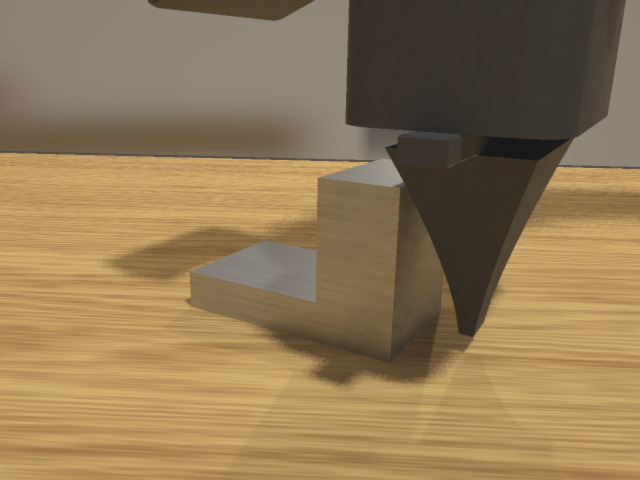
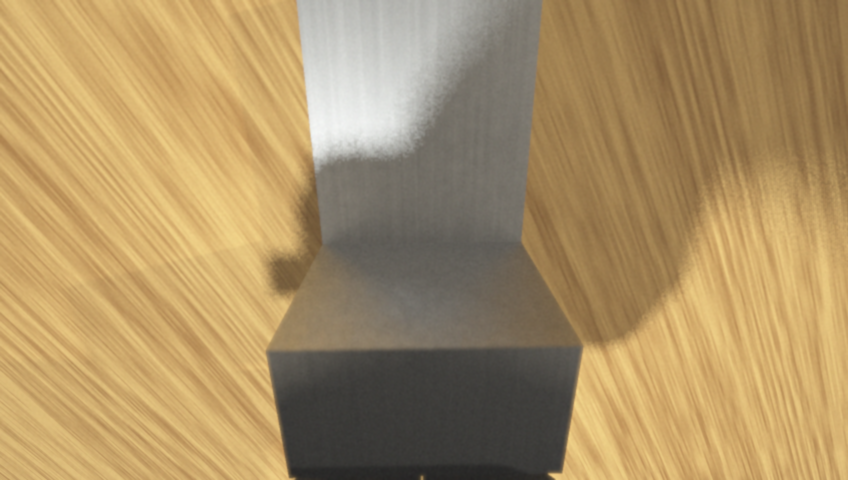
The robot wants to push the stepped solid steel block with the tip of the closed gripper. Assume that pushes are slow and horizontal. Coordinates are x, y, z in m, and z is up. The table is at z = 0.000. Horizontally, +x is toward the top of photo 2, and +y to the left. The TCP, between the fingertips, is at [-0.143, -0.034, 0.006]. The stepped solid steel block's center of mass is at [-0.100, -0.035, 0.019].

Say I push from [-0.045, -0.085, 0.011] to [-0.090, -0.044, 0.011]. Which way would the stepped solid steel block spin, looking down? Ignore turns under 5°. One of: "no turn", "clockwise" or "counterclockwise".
counterclockwise
